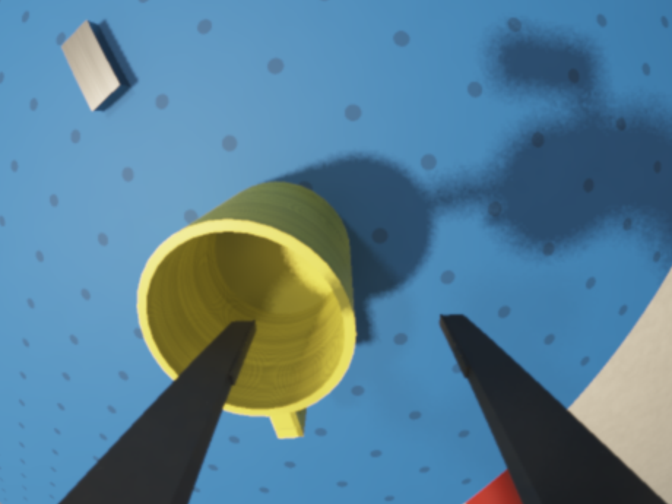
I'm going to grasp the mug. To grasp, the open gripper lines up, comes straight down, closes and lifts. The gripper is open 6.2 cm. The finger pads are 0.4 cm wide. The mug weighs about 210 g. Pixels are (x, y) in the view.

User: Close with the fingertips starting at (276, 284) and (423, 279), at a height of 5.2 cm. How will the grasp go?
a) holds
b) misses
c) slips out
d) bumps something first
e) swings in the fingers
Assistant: a
